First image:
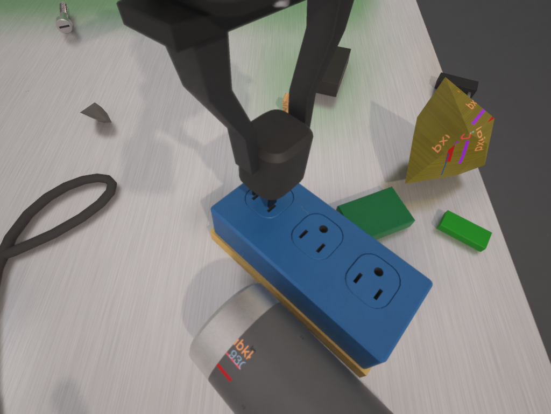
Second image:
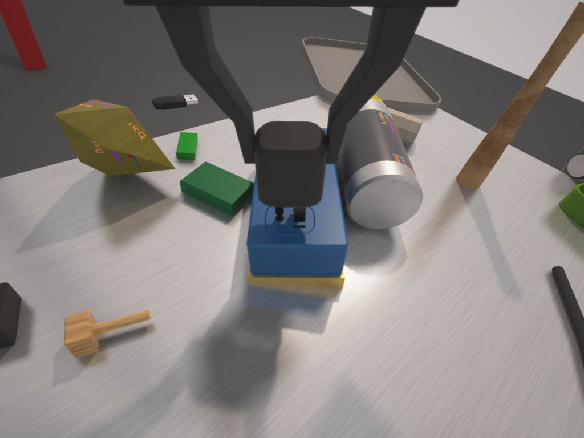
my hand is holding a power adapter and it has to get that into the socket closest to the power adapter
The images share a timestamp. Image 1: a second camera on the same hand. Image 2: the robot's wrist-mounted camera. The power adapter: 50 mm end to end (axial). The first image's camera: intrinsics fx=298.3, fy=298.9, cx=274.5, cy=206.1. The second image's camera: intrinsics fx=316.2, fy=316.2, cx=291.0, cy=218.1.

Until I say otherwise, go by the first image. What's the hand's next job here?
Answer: It's lined up and straight, so push it straight in.
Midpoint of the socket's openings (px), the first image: [269, 197]
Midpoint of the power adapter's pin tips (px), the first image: [270, 193]
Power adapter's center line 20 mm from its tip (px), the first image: [272, 172]
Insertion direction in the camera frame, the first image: [-0.07, 0.57, 0.82]
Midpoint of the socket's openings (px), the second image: [289, 218]
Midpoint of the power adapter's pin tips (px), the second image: [289, 213]
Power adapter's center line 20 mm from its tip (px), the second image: [290, 186]
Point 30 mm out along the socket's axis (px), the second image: [290, 176]
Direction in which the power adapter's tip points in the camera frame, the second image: [-0.01, 0.70, 0.71]
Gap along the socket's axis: 4 mm
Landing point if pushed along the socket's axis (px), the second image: [289, 218]
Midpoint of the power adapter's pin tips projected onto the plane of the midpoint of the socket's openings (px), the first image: [269, 197]
